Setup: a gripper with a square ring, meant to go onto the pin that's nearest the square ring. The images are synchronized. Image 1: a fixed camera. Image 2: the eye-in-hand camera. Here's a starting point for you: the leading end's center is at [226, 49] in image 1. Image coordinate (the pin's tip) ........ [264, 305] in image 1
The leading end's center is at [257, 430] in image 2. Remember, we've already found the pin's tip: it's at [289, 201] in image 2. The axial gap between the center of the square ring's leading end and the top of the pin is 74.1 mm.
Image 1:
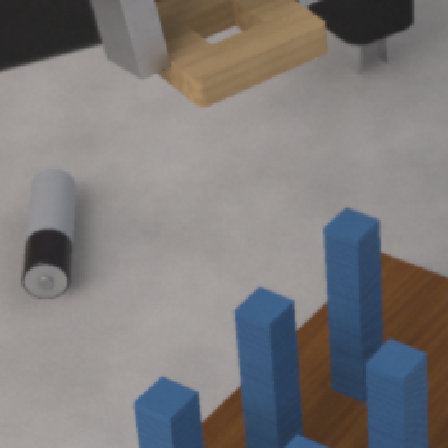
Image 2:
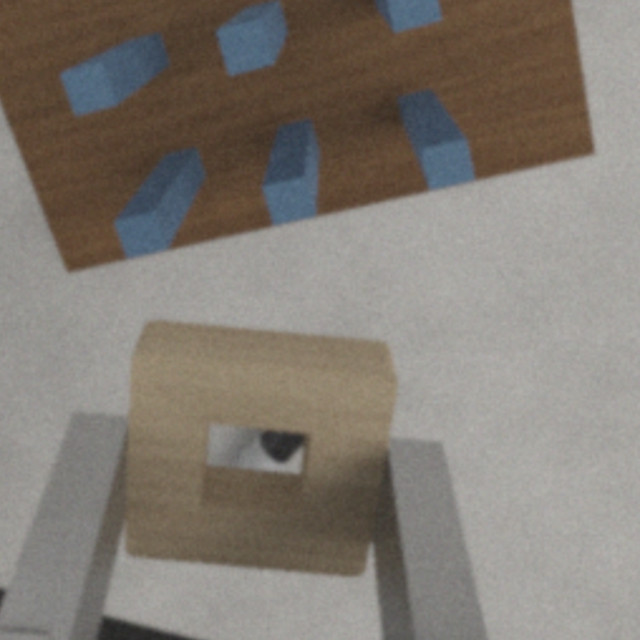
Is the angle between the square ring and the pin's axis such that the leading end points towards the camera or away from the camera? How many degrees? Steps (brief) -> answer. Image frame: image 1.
Leading end at [226, 49]
10 mm back along its center line: [220, 13]
If it were straight, that would be at [222, 13]
The difference has a component of 0.3 px towards the camera
At about 2.19 px/mm, that's 0.3 / 2.19 = 0.1 mm
Its back end leans asin(0.1 / 10) = 1° that way, so its leading end points away from the camera
Answer: 1° away
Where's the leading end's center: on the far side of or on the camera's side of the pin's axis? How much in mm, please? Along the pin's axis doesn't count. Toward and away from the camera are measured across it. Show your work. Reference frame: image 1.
Image 1: leading end at [226, 49], pin at [264, 305]
Image 2: leading end at [257, 430], pin at [289, 201]
Let g be the gap along the axis, d the offset away from image 1's camera, and s the offset to the right in image 1
s ≈ -4.3 mm
In image 1 it looks 61.5 mm out along the axis: 0.77 g + 0.64 d = 61.5
In image 2 it looks 35.0 mm out along the axis: 0.37 g + 0.82 d - 0.43 s = 35.0
Solving: g = 74.0 mm, d = 7.0 mm
Answer: 7.0 mm to the far side
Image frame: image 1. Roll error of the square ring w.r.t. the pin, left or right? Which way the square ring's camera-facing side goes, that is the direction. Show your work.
Across its leading end, its midline runs from [160, 77] to [288, 21]
Matched to the pin, that would run from [179, 87] to [270, 13]
So it's rolled about 21° left
Answer: left
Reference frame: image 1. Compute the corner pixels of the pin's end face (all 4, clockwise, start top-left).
[234, 310], [259, 286], [294, 300], [269, 324]
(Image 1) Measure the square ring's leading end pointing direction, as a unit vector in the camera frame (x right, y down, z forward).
[0.02, 0.80, 0.60]
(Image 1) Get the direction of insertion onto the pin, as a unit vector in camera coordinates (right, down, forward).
[-0.03, 0.81, 0.58]
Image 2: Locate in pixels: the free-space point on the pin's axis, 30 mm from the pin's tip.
[281, 254]
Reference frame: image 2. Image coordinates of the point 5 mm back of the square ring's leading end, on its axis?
[255, 455]
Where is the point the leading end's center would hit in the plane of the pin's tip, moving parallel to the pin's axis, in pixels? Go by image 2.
[286, 231]
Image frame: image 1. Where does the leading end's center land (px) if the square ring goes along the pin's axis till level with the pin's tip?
[246, 289]
